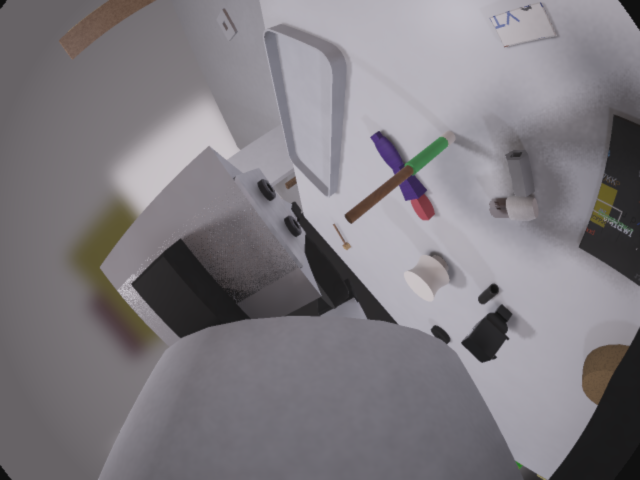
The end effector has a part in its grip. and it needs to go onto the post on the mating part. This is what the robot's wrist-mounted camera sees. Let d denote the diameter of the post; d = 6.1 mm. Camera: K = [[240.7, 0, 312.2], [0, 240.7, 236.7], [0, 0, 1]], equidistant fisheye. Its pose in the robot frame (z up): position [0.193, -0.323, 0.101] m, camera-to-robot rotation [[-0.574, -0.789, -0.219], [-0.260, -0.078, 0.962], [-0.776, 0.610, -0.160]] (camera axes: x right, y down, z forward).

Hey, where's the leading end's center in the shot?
[318, 260]
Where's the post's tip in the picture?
[348, 219]
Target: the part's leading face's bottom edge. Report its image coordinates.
[347, 296]
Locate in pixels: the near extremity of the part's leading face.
[326, 256]
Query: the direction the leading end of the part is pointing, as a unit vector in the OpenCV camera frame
[0.76, -0.61, 0.20]
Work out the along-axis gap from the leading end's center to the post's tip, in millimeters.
25
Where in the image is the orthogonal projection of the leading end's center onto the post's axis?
[309, 250]
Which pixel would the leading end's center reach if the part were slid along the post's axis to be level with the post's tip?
[357, 228]
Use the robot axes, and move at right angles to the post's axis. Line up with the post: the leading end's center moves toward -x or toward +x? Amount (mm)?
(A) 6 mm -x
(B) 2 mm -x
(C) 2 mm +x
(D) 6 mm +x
D
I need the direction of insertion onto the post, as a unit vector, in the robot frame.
[0.00, 0.00, -1.00]
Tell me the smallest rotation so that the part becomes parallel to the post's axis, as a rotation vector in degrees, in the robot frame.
[-2, 0, 0]
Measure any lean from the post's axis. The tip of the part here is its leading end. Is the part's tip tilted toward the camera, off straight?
No.
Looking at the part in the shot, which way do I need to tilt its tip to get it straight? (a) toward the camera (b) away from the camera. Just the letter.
a
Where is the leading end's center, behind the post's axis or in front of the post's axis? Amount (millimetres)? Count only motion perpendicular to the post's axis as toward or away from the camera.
1 mm in front
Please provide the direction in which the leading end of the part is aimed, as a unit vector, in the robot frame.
[0.00, 0.04, -1.00]
